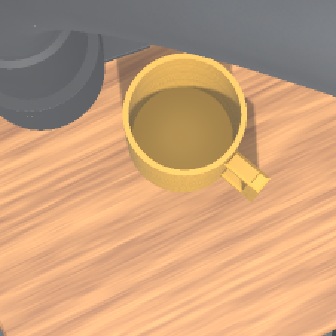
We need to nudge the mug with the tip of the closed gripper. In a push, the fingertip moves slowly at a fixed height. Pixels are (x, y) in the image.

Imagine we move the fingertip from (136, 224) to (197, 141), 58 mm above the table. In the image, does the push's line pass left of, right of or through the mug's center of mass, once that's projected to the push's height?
Right of it

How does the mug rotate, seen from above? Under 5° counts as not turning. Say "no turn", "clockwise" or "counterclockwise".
counterclockwise
